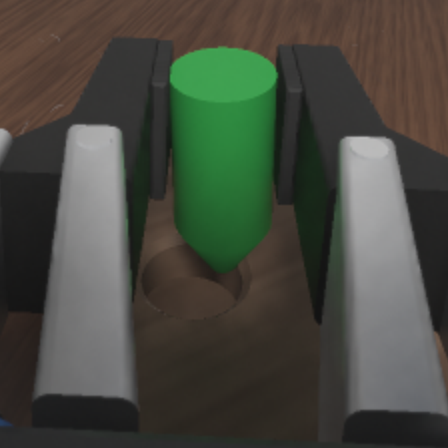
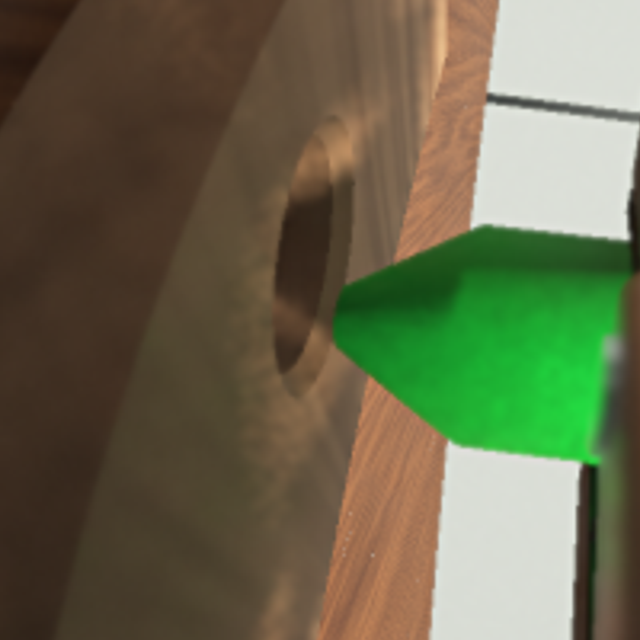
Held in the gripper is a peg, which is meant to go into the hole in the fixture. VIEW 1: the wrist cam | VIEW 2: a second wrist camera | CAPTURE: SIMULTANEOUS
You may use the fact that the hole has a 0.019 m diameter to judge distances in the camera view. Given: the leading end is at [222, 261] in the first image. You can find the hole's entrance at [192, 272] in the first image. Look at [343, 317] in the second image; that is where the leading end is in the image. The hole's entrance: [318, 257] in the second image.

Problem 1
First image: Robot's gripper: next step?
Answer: Tilt the peg's rear end 3° right and 4° to the far side, pivoting on its leading end. Move the peg 6 mm left and 1 mm to the near side. Then guide it straight in.
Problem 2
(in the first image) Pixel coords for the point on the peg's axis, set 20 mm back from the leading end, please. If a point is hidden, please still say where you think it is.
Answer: [222, 173]
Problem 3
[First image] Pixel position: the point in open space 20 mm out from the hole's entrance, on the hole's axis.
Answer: [195, 180]
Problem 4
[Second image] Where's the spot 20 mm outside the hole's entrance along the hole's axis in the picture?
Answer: [573, 292]
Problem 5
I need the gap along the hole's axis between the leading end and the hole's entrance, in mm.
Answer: 2
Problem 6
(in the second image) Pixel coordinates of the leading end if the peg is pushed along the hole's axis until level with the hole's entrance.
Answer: [322, 313]
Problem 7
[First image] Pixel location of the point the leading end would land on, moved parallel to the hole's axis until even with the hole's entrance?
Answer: [222, 269]
